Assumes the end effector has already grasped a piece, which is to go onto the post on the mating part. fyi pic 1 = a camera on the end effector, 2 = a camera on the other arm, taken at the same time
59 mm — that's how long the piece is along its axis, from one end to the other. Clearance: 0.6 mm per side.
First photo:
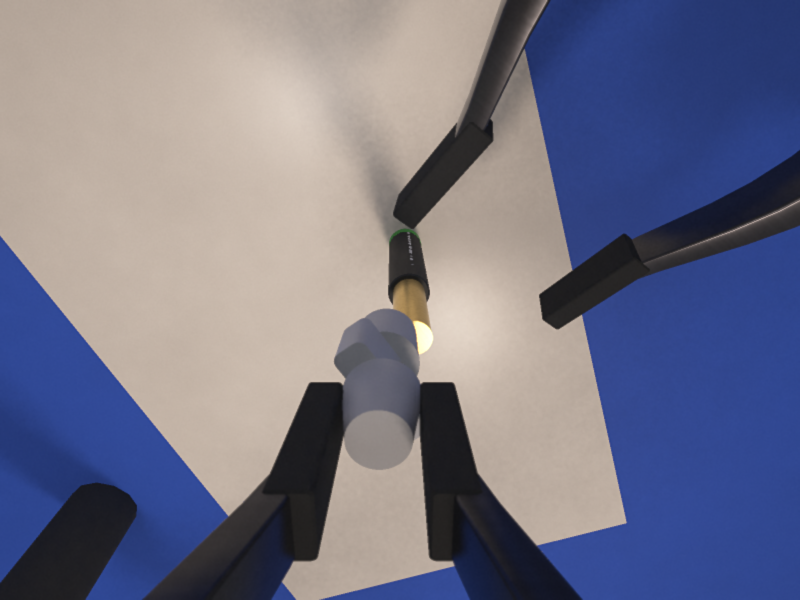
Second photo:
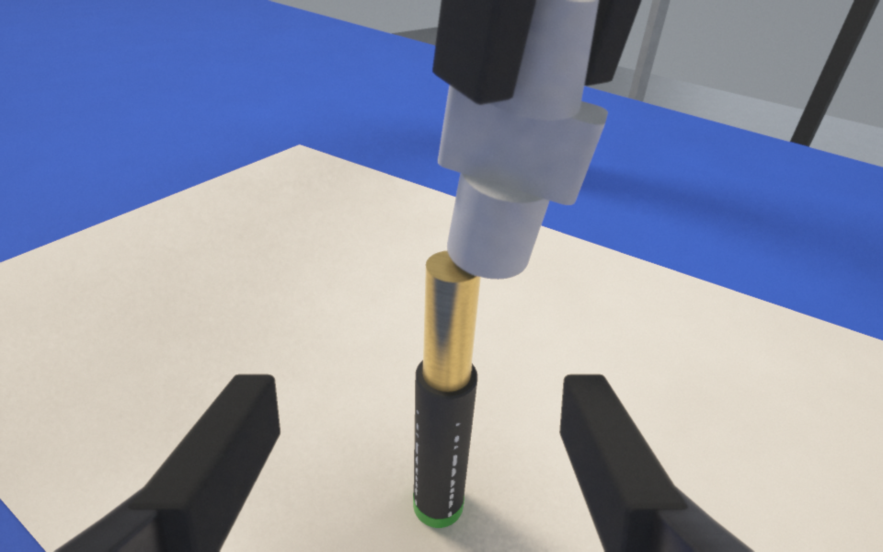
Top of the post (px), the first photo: (412, 338)
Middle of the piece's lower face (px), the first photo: (386, 336)
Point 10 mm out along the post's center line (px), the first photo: (414, 353)
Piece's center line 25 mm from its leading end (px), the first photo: (384, 368)
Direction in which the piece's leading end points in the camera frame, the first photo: [0.00, -0.29, 0.96]
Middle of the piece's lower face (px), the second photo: (487, 251)
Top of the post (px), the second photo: (453, 265)
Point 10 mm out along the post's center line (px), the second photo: (455, 230)
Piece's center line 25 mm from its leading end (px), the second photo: (510, 163)
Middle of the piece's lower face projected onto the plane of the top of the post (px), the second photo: (487, 258)
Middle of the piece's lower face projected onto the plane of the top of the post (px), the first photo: (387, 333)
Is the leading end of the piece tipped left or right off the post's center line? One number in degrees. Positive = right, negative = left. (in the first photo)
+1
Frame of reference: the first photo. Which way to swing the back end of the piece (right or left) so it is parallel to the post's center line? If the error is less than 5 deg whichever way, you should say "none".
none
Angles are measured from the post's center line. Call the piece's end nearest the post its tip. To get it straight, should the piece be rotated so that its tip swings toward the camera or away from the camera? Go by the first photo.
Toward the camera
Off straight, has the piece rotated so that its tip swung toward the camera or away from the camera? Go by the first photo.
Away from the camera
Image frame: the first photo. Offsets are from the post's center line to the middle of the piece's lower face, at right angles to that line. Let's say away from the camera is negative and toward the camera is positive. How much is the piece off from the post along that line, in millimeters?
+2.2 mm
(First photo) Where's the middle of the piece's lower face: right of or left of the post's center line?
Left
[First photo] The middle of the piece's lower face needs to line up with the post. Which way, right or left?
Right
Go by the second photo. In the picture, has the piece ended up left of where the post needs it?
No
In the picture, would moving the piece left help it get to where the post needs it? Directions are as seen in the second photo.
Yes
